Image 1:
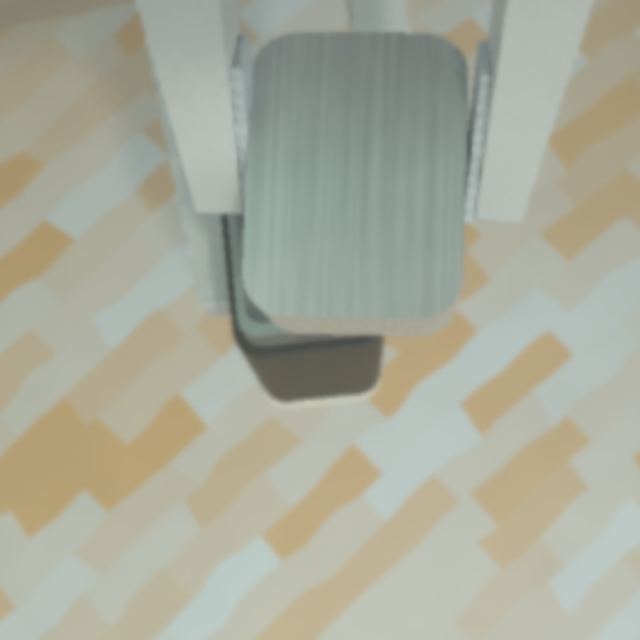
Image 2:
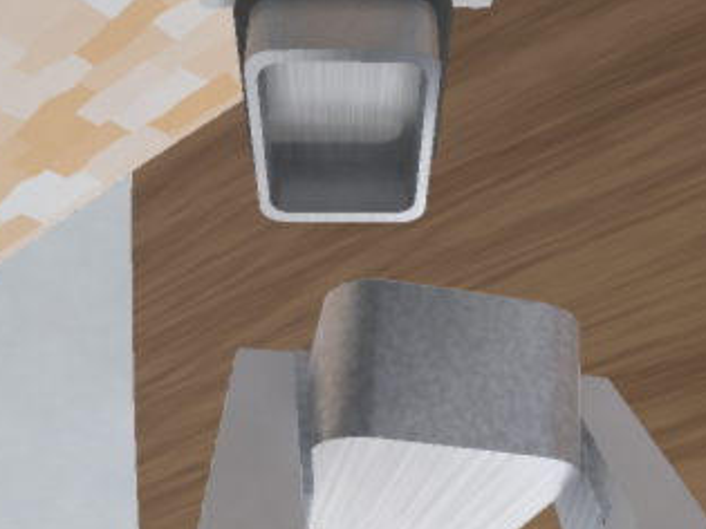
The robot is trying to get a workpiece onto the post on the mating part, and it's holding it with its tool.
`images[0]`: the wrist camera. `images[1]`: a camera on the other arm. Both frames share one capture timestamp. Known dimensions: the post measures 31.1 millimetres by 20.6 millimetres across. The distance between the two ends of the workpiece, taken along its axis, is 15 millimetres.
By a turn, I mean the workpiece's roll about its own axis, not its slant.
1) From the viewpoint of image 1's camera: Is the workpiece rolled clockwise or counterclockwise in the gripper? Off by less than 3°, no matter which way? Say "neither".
neither
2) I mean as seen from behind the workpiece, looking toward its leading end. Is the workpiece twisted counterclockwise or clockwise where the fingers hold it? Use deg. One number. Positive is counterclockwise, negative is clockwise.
0
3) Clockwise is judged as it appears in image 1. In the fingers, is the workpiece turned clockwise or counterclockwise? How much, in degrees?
0°
